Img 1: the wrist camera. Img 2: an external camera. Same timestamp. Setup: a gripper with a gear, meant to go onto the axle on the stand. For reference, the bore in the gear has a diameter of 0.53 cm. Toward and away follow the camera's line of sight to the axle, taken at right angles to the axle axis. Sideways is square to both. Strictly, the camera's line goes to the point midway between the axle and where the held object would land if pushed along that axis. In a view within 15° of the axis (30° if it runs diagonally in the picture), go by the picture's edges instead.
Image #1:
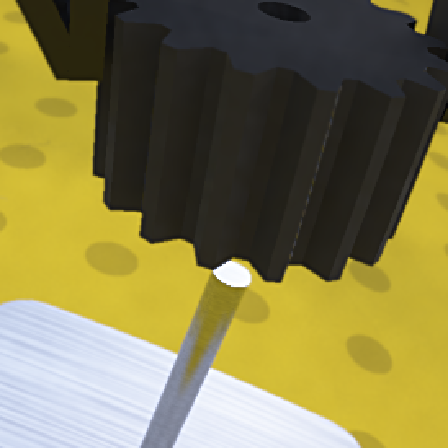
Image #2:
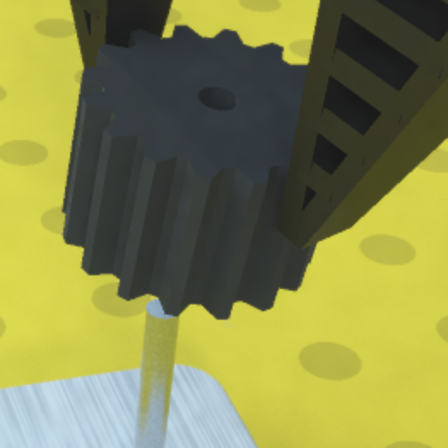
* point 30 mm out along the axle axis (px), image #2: (182, 124)
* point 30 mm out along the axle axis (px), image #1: (315, 73)
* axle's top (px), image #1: (231, 273)
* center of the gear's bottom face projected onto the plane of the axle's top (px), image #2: (177, 316)

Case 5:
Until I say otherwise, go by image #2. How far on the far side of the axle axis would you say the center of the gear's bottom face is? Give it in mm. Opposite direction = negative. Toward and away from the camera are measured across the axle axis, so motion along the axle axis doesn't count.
-1.8

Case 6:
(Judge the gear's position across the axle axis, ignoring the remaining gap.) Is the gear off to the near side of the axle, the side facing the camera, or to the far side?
near
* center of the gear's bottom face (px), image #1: (246, 183)
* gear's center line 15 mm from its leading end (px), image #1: (271, 70)
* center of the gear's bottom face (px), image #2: (186, 234)
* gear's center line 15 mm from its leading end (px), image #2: (207, 144)
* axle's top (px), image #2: (163, 308)

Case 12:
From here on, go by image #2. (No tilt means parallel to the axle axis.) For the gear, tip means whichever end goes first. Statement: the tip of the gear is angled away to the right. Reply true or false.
false

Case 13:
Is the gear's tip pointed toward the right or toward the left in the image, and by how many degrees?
Toward the left, 6°

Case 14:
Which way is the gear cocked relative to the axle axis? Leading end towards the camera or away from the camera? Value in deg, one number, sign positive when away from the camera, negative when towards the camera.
5

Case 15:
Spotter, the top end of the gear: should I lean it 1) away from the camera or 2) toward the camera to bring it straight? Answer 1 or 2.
1
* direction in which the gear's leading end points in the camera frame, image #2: [-0.12, 0.68, 0.72]
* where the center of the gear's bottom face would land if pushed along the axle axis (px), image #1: (211, 271)
